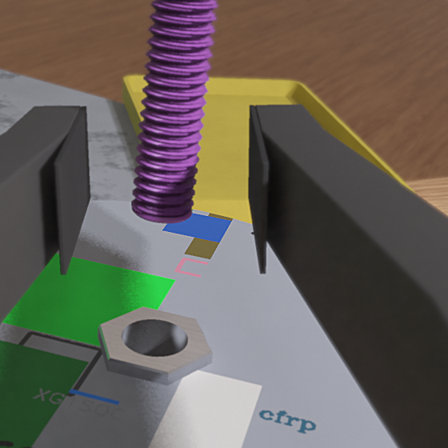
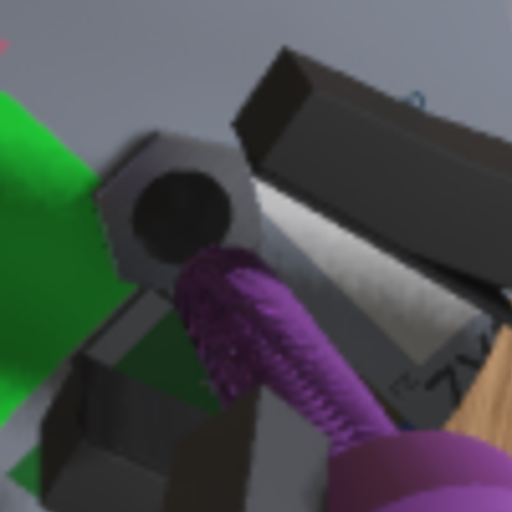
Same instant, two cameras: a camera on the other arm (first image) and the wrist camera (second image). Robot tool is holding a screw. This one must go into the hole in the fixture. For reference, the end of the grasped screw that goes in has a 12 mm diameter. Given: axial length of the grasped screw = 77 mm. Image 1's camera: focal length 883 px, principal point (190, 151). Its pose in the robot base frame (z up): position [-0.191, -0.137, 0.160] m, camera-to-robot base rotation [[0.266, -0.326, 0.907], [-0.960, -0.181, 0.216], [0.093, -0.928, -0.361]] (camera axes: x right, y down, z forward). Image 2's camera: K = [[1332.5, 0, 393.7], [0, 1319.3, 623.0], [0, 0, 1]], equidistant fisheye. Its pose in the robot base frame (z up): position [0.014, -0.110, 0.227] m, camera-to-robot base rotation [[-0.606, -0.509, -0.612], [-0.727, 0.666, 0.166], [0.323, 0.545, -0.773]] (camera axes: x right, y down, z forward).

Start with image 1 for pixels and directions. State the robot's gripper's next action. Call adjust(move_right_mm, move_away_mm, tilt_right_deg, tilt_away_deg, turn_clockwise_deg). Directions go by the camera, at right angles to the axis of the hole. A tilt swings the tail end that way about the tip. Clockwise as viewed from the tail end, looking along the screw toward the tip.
adjust(0.9, 0.1, -1, -3, 0)
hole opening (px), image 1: (154, 337)
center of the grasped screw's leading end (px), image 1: (161, 212)
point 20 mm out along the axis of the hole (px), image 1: (163, 249)
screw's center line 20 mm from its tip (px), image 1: (172, 111)
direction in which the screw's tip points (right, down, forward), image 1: [-0.11, 0.94, 0.32]
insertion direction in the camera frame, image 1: [-0.09, 0.93, 0.36]
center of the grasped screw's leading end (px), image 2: (224, 292)
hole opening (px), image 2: (182, 217)
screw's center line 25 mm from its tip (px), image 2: (272, 368)
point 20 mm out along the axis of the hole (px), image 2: (213, 263)
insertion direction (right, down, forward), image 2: [-0.32, -0.55, 0.77]
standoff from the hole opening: 27.9 mm
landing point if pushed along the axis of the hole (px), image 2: (179, 223)
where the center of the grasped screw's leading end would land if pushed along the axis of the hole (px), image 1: (150, 337)
